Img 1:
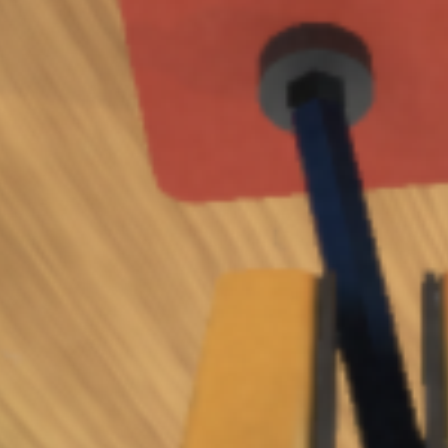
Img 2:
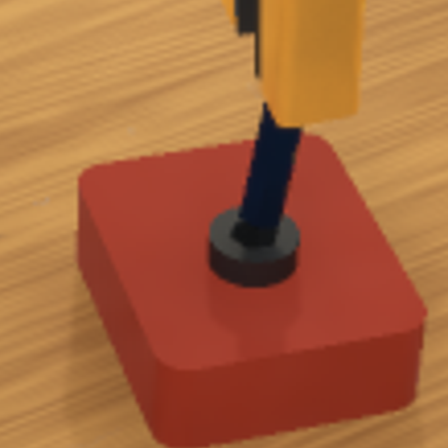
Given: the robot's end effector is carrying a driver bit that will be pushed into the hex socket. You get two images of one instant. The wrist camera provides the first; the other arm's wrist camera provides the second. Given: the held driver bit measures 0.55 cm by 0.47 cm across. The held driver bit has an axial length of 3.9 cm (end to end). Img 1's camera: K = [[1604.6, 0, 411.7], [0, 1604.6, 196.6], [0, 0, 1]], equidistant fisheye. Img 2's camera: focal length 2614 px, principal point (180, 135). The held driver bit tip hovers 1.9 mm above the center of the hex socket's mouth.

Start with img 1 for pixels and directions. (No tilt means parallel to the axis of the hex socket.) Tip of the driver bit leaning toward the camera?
Yes
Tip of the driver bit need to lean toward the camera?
No
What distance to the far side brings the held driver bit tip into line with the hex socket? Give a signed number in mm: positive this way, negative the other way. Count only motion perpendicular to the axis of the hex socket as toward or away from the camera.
-0.6
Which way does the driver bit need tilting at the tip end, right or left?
Right
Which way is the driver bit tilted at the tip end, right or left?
Left
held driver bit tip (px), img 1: (317, 113)
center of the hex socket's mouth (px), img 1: (316, 94)
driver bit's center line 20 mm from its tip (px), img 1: (359, 303)
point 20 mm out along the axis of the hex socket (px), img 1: (324, 257)
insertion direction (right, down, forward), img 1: [-0.08, -0.71, 0.70]
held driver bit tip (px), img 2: (259, 219)
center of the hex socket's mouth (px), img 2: (254, 233)
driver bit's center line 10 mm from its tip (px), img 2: (277, 144)
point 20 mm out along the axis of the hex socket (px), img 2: (263, 95)
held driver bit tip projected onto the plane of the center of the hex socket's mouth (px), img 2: (258, 232)
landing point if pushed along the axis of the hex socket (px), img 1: (316, 99)
